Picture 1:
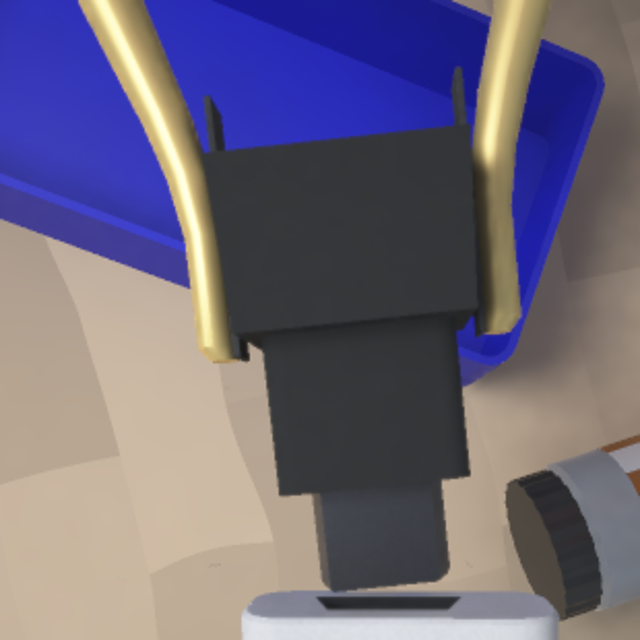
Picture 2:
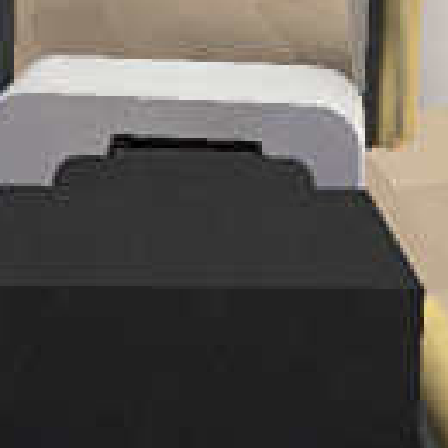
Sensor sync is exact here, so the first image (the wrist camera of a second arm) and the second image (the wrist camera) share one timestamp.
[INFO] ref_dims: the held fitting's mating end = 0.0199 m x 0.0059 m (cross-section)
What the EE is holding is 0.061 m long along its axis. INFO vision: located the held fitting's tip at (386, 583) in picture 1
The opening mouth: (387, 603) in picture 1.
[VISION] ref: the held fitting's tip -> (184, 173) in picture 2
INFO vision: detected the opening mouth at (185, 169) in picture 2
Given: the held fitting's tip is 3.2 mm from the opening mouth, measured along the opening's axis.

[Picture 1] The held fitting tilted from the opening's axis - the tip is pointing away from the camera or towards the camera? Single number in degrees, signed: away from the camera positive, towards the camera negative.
-2

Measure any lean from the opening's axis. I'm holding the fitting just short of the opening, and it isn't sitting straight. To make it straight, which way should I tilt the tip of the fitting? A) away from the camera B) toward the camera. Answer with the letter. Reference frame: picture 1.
A

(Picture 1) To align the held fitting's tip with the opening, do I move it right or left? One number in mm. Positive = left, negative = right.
-0.2

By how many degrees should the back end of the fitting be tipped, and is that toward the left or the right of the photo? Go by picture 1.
6°, toward the right.

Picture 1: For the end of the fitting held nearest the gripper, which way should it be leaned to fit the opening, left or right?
right

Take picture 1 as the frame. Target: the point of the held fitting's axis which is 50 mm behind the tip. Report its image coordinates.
(350, 245)

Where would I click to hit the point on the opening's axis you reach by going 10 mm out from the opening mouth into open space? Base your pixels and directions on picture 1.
(387, 538)

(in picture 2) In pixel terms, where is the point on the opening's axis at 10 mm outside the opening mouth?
(175, 196)

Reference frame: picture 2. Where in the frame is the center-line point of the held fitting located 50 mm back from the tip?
(180, 379)

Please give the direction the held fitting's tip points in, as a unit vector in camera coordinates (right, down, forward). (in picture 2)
[-0.01, -0.20, 0.98]

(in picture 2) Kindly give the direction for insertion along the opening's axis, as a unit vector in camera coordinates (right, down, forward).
[0.09, -0.17, 0.98]

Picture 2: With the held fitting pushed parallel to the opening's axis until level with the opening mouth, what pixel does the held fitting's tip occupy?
(187, 165)

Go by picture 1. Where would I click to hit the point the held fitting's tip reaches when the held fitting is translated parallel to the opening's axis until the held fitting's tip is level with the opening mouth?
(386, 604)
